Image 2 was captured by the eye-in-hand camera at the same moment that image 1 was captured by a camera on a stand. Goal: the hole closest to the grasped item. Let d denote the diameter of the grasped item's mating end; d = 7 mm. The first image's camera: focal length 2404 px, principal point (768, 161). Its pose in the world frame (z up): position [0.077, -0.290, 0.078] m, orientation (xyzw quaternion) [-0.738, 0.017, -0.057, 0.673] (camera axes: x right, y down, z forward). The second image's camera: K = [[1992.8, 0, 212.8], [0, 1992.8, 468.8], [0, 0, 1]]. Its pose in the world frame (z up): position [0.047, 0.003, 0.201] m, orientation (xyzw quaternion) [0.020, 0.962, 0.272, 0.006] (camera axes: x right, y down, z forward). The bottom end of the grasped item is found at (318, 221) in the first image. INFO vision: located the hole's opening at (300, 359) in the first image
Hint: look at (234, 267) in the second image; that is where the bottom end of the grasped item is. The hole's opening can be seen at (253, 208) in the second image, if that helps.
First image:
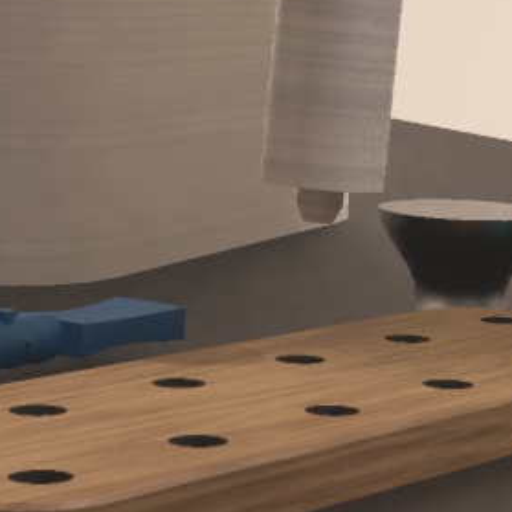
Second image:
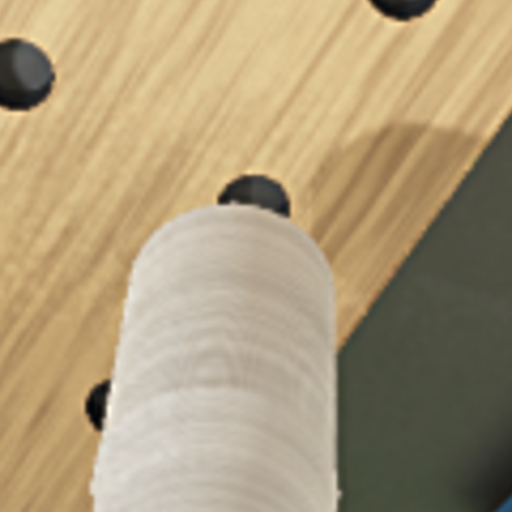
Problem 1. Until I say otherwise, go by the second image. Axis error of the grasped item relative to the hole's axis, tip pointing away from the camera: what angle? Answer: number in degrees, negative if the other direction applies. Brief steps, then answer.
If it were straight, the grasped item would be seen about 26° from end-on
It's seen about 28° from end-on
Its rear end leans 28 - 26 = 2° farther from the camera, so its tip points closer to the camera
Answer: -2

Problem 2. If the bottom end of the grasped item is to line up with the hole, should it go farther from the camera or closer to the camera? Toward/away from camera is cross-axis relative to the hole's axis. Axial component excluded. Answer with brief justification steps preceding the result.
The second image: tip at (234, 267), hole at (253, 208)
The first image: tip at (318, 221), hole at (300, 359)
Let g be the gap along the axis, d the offset away from the second image's camera, and s the offset to the right in the second image
s ≈ -2.1 mm
In the second image it looks 5.5 mm out along the axis: 0.41 g + 0.91 d + 0.01 s = 5.5
In the first image it looks 21.3 mm out along the axis: 0.98 g + 0.18 d + 0.02 s = 21.3
Solving: g = 22.5 mm, d = -4.1 mm
Answer: farther

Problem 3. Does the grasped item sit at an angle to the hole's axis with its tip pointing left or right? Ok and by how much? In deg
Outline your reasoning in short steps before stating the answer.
Tip at (234, 267)
30 mm back along its center line: (219, 440)
If it were straight, that would be at (237, 428)
The difference has a component of 18.8 px left
At about 12.26 px/mm, that's 18.8 / 12.26 = 1.5 mm
Its rear end leans asin(1.5 / 30) = 3° that way, so its tip points right
Answer: 3° right

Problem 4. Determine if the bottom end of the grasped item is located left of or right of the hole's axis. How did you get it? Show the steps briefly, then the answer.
Tip at (234, 267), hole at (253, 208)
Gap along the axis ≈ 22.4 mm
Pushed straight in, it lands at (232, 173)
Its miss has a component of 19.9 px left
Scale that way ≈ 9.59 px/mm
Offset = 19.9 / 9.59 = 2.1 mm
Answer: left

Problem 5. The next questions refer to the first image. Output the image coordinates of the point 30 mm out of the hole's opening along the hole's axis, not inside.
(309, 169)

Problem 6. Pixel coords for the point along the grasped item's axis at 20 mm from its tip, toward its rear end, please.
(330, 93)

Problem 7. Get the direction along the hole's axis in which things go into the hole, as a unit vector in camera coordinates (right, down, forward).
[-0.06, 0.99, 0.09]

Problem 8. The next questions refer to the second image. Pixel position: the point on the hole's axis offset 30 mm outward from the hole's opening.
(259, 342)

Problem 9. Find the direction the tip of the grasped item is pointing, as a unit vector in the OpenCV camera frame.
[0.05, -0.55, 0.83]

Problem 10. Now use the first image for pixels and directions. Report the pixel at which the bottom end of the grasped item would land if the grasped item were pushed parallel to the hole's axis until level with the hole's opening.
(311, 364)

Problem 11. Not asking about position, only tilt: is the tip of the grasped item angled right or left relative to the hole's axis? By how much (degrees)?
3° left

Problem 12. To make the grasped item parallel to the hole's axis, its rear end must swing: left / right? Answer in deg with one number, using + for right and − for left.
-3

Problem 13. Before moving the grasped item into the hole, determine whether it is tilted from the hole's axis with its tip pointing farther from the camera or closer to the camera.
closer

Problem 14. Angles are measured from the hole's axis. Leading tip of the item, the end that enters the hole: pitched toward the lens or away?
Toward the lens
